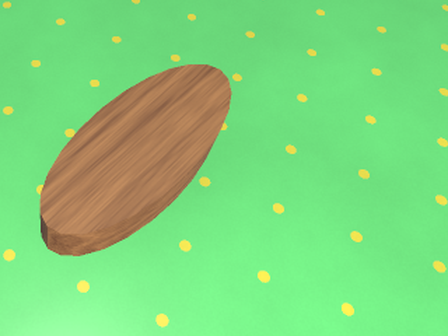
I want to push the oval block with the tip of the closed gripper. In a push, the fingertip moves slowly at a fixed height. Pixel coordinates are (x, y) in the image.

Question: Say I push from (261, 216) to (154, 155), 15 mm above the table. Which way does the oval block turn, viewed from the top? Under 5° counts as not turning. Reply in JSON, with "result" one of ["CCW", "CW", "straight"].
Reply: {"result": "straight"}
